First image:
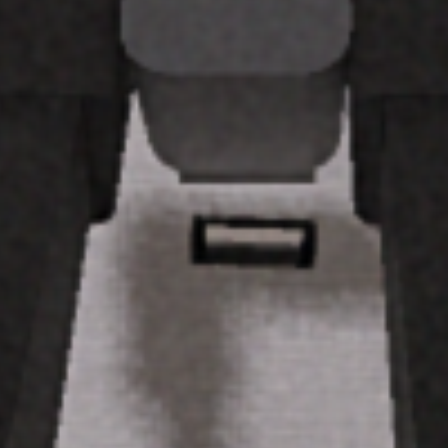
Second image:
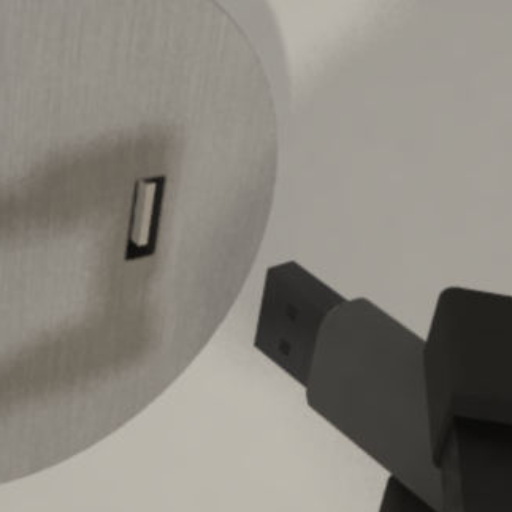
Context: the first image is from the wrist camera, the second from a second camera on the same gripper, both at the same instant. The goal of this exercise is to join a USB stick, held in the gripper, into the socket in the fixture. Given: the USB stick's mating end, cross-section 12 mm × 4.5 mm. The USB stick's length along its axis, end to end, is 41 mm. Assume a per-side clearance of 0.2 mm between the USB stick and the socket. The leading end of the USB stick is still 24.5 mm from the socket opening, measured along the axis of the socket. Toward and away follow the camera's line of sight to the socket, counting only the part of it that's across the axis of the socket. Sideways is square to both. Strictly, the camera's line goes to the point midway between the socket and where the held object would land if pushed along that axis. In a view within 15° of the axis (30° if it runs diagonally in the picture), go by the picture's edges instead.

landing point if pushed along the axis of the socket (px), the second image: (158, 215)
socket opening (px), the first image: (253, 242)
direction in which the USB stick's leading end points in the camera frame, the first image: [0.00, 0.35, 0.94]
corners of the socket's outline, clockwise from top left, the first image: (192, 215), (315, 220), (314, 268), (189, 263)
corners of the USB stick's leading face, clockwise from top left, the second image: (266, 267), (293, 258), (278, 336), (252, 346)
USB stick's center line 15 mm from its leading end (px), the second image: (352, 364)
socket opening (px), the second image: (145, 218)

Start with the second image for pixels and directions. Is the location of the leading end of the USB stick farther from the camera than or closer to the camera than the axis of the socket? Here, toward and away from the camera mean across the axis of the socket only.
farther
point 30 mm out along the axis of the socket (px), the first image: (246, 171)
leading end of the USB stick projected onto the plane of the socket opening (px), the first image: (253, 219)
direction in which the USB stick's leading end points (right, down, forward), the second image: [-0.69, -0.51, 0.52]
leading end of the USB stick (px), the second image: (272, 303)
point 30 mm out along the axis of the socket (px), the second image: (286, 329)
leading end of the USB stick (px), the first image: (247, 160)
